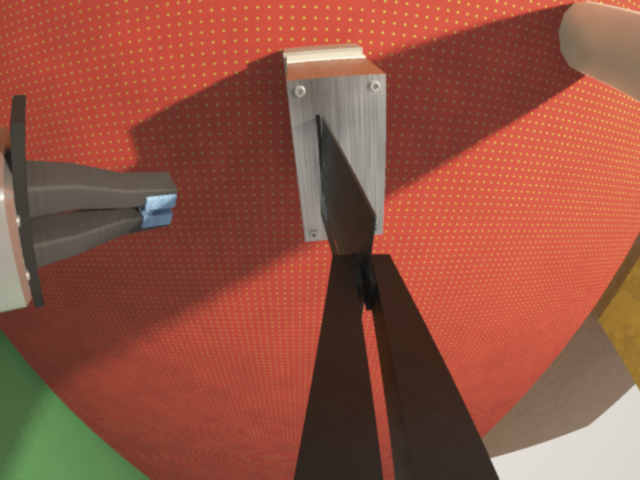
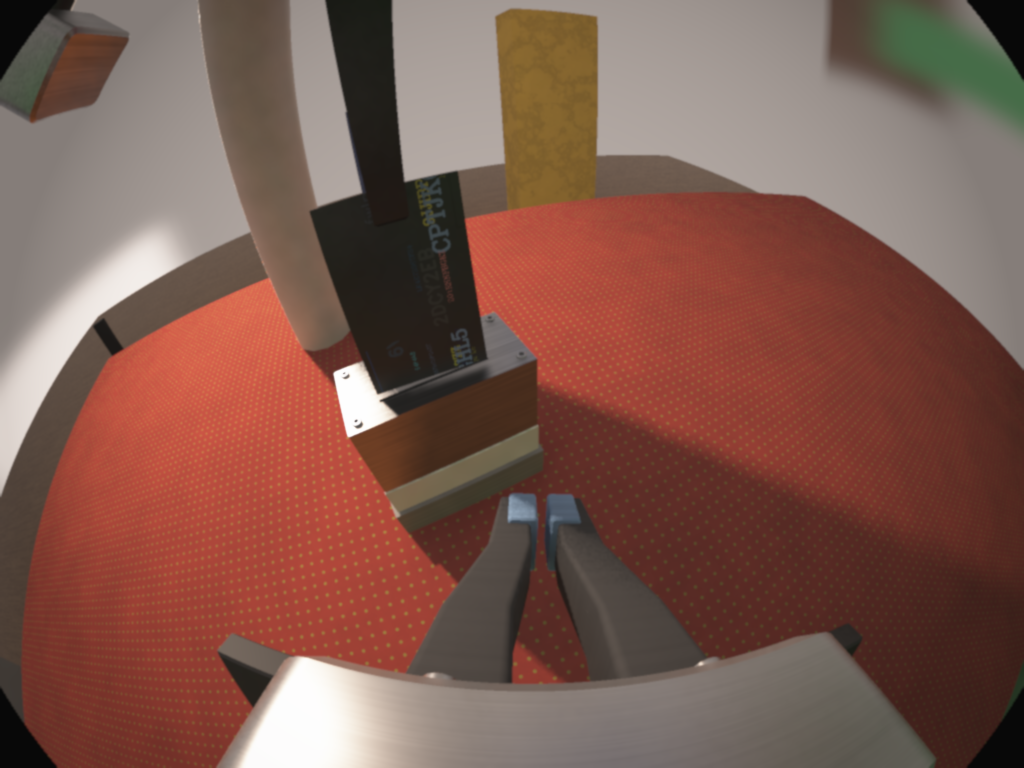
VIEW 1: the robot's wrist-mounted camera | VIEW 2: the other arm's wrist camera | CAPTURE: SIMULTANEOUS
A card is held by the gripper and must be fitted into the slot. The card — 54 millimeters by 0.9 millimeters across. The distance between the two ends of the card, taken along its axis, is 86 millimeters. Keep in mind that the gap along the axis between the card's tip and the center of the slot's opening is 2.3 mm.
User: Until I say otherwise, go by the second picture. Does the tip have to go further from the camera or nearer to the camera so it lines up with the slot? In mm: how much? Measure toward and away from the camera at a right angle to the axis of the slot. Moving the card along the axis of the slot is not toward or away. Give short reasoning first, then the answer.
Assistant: The second picture: tip at (432, 375), slot at (434, 379)
The first picture: tip at (322, 167), slot at (321, 166)
Let g be the gap along the axis, d the offset away from the second picture's camera, and s the offset to the right in the second picture
s ≈ -0.5 mm
In the second picture it looks 1.7 mm out along the axis: 0.73 g + 0.68 d = 1.7
In the first picture it looks 0.0 mm across the axis (right is positive): 0.97 d - 0.23 s = 0.0
Solving: g = 2.4 mm, d = -0.1 mm
=> Further, 0.1 mm
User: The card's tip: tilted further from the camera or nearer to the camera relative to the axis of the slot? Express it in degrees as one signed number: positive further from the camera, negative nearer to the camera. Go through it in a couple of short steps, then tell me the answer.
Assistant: Tip at (432, 375)
50 mm back along its center line: (404, 277)
If it were straight, that would be at (407, 281)
The difference has a component of 4.7 px further from the camera
At about 1.18 px/mm, that's 4.7 / 1.18 = 4.0 mm
Its back end leans asin(4.0 / 50) = 5° that way, so its tip points nearer to the camera
=> -5
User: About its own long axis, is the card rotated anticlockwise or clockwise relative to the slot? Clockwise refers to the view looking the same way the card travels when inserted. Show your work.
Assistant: Across its tip, its midline runs from (380, 393) to (484, 358)
Matched to the slot, that would run from (380, 396) to (482, 356)
So it's rolled about 5° clockwise
=> Clockwise
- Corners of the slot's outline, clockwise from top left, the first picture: (315, 115), (319, 115), (326, 210), (323, 210)
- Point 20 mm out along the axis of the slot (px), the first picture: (325, 185)
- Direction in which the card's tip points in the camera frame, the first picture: [-0.13, -0.60, 0.79]
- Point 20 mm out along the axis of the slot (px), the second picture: (425, 346)
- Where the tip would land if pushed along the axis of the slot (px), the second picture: (433, 379)
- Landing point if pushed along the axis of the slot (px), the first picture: (321, 165)
